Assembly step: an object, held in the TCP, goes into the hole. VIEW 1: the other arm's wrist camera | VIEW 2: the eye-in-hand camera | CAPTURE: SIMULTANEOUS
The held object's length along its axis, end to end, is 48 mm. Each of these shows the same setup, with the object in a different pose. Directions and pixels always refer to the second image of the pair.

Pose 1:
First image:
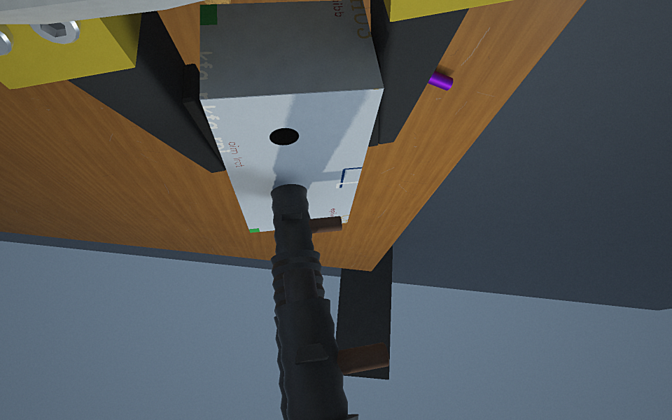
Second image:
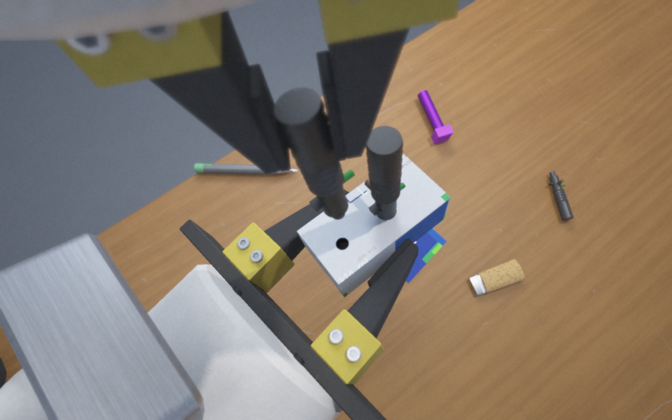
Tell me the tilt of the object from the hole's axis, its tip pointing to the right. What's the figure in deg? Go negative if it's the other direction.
+2

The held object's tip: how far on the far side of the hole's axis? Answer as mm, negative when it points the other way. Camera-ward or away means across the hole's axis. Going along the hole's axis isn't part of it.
+0.7

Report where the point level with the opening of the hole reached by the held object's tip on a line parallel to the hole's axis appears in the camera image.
(346, 240)

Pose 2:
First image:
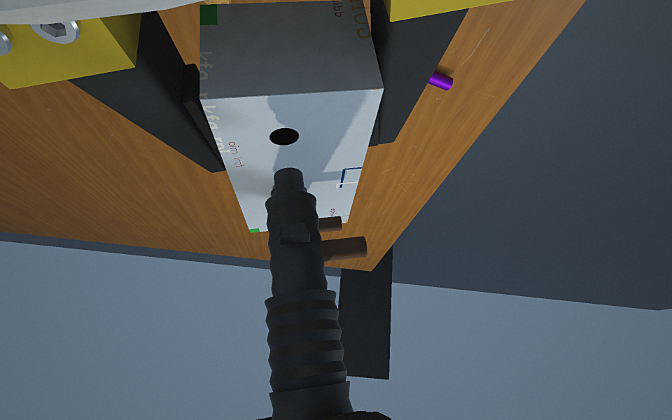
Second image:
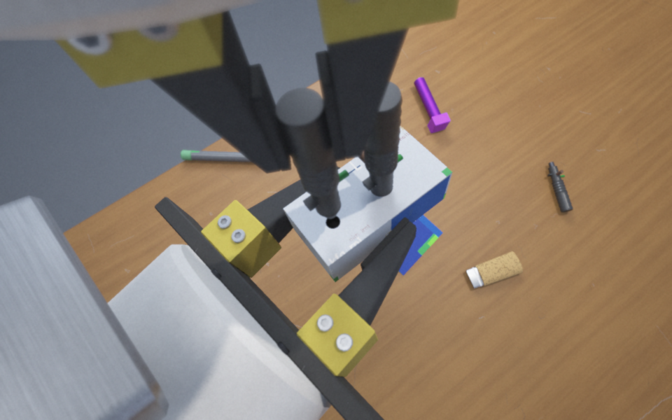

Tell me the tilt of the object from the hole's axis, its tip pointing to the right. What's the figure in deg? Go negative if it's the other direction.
0

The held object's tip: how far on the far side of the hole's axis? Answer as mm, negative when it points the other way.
0.0

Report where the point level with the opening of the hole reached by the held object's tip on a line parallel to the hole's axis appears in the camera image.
(333, 222)

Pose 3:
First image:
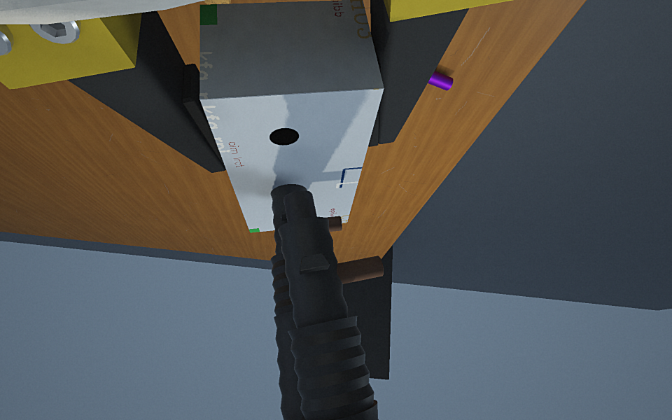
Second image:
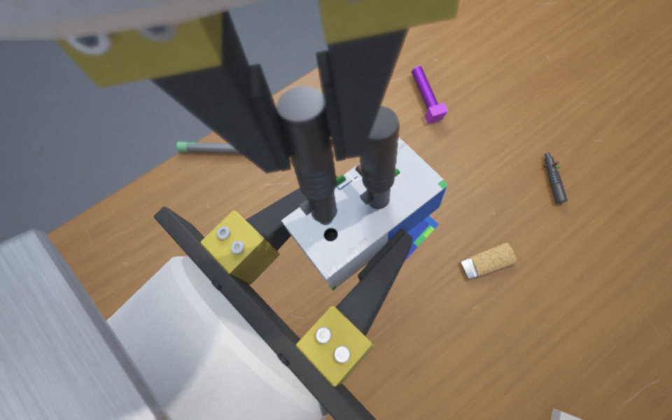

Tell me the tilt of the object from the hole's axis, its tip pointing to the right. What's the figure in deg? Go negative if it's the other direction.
-3

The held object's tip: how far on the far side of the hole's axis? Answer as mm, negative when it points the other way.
+1.3

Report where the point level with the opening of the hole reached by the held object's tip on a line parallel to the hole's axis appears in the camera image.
(330, 231)

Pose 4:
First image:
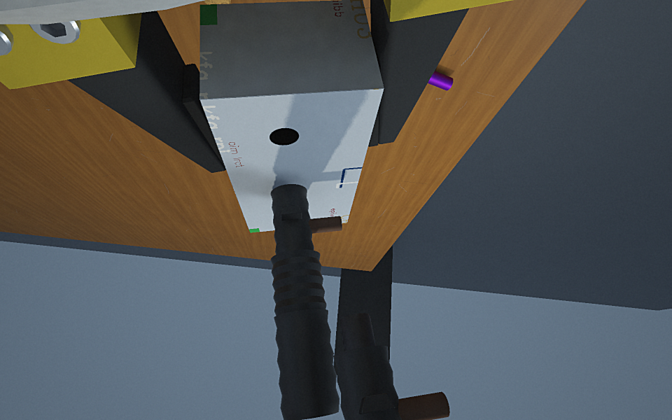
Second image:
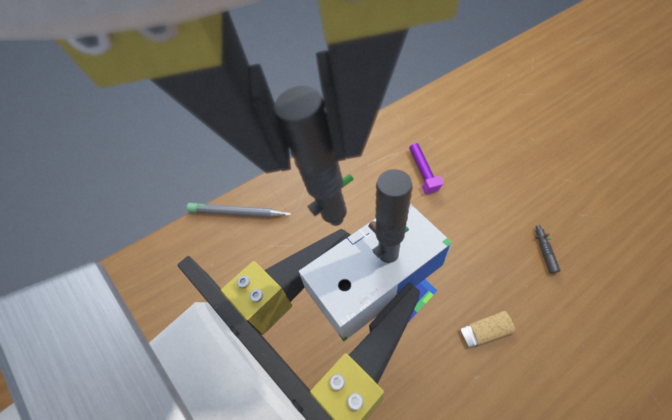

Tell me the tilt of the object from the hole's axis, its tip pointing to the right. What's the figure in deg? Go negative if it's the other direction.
+5

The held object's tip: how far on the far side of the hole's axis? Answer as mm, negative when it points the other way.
+9.1

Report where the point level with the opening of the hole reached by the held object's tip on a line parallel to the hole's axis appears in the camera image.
(342, 262)
